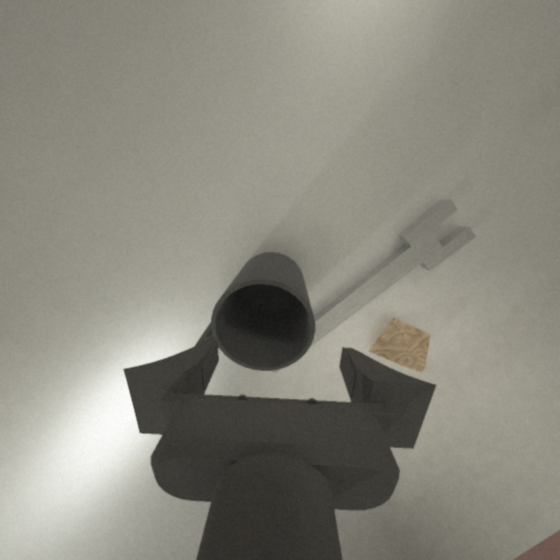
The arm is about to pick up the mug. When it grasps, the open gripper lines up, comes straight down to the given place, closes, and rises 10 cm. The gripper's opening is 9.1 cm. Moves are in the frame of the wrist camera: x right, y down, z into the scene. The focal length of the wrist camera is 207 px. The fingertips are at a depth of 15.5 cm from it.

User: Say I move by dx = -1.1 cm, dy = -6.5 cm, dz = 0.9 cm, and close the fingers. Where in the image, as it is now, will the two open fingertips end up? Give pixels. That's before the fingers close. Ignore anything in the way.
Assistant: (208, 264) and (323, 270)

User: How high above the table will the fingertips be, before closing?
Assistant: 8.3 cm

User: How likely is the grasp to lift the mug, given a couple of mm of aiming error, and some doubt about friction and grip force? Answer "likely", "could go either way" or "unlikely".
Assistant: unlikely

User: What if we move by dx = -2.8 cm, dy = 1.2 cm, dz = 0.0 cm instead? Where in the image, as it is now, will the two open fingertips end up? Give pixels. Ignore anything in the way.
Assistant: (181, 366) and (302, 373)

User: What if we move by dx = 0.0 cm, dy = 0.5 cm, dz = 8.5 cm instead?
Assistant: (240, 330) and (319, 334)

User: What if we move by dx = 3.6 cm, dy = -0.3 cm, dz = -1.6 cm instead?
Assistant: (265, 354) and (401, 360)

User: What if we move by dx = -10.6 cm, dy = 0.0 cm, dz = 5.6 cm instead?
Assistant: (130, 332) and (219, 336)
